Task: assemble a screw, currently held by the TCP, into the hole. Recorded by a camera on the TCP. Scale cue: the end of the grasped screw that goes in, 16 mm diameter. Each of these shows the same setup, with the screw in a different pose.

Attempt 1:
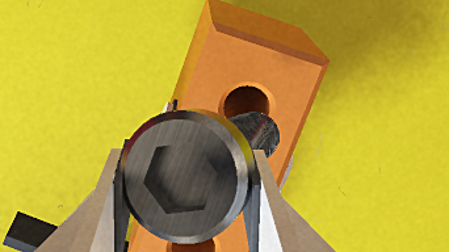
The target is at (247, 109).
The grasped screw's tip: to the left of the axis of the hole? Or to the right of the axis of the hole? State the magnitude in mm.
right, 0.4 mm
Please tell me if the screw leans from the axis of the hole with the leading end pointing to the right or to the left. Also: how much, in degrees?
right, 10 degrees
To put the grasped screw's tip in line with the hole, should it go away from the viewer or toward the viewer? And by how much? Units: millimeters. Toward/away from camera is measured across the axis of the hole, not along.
toward, 2.8 mm
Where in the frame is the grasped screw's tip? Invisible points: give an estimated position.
(255, 135)
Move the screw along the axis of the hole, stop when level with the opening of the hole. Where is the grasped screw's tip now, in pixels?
(250, 116)

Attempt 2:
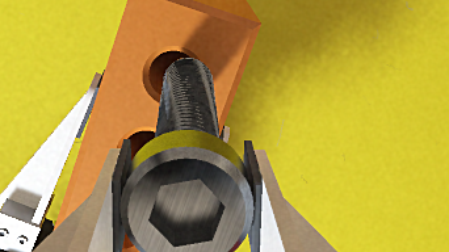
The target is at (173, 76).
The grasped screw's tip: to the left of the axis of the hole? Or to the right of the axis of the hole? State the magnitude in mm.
right, 4.8 mm
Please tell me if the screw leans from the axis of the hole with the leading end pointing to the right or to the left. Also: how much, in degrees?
0 degrees
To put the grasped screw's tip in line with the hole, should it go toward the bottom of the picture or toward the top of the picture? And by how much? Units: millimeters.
up, 0.5 mm
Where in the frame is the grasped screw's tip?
(188, 80)
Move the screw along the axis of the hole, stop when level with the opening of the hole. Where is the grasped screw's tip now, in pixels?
(188, 78)

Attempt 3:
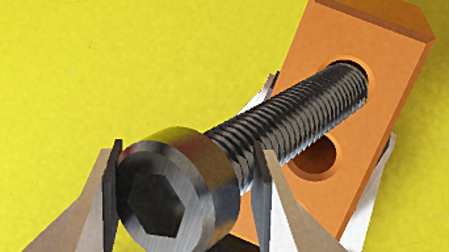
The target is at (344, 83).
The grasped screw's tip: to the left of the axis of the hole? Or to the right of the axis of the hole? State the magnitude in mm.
right, 0.2 mm
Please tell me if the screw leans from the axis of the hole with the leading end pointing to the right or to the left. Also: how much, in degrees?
right, 21 degrees
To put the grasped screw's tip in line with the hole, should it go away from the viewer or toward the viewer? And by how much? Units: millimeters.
away, 6.9 mm
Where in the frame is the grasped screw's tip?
(344, 87)
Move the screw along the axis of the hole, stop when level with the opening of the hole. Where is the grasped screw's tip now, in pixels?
(346, 64)

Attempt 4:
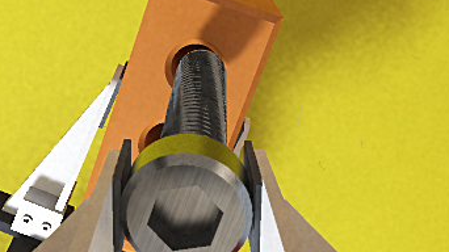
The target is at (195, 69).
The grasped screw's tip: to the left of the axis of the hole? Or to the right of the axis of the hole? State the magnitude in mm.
right, 2.0 mm
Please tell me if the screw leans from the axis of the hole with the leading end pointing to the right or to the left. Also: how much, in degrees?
right, 1 degree
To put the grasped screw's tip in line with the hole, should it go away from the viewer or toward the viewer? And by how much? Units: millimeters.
away, 0.9 mm
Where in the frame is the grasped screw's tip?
(201, 72)
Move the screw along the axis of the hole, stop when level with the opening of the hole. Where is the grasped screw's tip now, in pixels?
(201, 67)

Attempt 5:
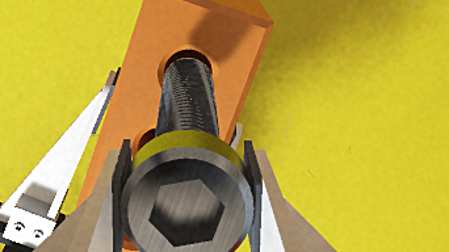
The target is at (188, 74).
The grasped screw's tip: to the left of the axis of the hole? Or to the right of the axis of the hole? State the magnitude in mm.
0.0 mm
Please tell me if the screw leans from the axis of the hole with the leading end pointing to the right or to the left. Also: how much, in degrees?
0 degrees
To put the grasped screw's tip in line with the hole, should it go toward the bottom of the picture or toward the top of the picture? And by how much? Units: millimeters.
0.0 mm
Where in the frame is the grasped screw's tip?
(188, 80)
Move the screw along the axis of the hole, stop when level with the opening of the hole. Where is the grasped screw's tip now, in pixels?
(188, 74)

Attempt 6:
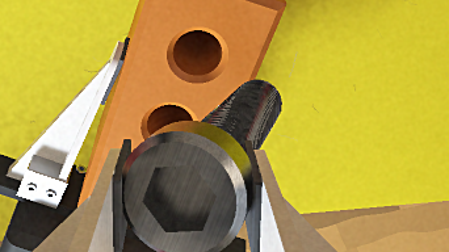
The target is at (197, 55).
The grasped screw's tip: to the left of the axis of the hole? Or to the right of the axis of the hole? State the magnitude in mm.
right, 17.6 mm
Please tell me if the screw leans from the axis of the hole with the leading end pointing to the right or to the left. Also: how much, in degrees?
right, 13 degrees
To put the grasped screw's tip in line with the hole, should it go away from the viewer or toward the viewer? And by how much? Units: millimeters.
toward, 14.0 mm
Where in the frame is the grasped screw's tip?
(258, 102)
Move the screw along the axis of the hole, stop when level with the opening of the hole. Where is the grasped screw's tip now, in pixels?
(254, 87)

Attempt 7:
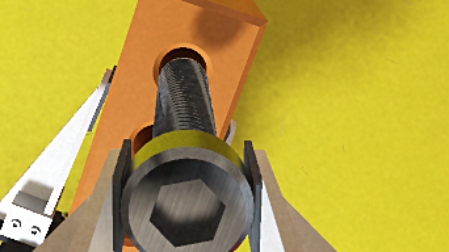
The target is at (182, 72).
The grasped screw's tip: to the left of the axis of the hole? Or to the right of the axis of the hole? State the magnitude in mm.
0.0 mm
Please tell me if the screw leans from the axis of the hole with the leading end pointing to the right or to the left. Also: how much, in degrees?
left, 1 degree
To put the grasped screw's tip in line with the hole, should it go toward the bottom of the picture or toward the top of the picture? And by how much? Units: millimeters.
down, 0.1 mm
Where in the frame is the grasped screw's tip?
(182, 80)
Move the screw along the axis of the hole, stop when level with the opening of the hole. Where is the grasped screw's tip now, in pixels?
(183, 72)
